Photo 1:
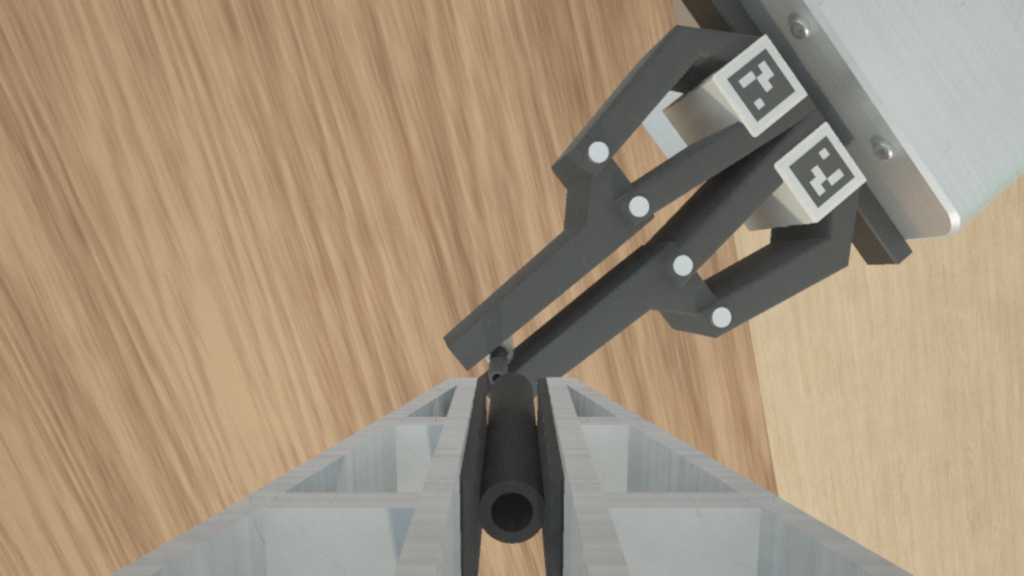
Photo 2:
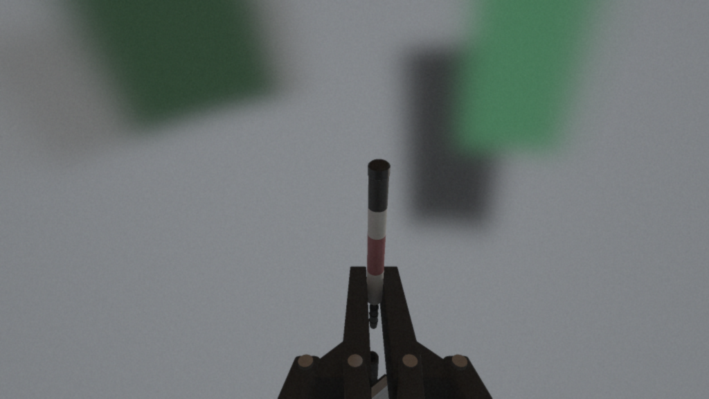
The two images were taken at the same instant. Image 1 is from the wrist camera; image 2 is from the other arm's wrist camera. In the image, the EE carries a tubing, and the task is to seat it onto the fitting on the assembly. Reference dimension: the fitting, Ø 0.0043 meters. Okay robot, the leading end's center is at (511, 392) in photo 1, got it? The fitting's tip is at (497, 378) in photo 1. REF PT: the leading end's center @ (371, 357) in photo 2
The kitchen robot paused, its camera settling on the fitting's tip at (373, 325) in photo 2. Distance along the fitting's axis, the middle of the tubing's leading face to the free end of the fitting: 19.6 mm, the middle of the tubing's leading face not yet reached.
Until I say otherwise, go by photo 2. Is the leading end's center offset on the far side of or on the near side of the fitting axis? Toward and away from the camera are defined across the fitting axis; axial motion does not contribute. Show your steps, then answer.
Photo 2: leading end at (371, 357), fitting at (373, 325)
Photo 1: leading end at (511, 392), fitting at (497, 378)
Let g be the gap along the axis, d the offset away from photo 2's camera, and s the offset to the right in photo 2
s ≈ -0.5 mm
In photo 2 it looks 14.6 mm out along the axis: 0.55 g - 0.83 d = 14.6
In photo 1 it looks 2.2 mm out along the axis: 0.29 g + 0.7 d + 0.66 s = 2.2
Solving: g = 19.7 mm, d = -4.5 mm
Final answer: Near side
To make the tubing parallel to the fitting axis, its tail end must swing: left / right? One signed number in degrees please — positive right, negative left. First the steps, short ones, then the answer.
Leading end at (371, 357)
10 mm back along its center line: (370, 368)
If it were straight, that would be at (370, 368)
The difference has a component of 0.0 px left
At about 1.98 px/mm, that's 0.0 / 1.98 = 0.0 mm
Its tail end leans asin(0.0 / 10) = 0° that way
Final answer: 0
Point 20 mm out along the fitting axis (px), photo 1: (494, 412)
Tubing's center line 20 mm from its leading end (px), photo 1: (511, 436)
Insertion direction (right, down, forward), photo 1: [0.00, -0.15, 0.99]
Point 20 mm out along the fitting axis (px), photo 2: (372, 349)
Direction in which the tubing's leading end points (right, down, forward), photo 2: [-0.01, -0.80, -0.60]
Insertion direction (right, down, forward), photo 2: [-0.01, -0.80, -0.60]
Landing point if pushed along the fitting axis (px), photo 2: (372, 334)
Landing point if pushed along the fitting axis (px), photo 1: (511, 362)
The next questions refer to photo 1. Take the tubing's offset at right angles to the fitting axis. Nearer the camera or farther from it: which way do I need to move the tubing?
Farther from it.
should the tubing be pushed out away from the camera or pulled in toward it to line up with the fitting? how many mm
pushed out away from the camera, 3.5 mm
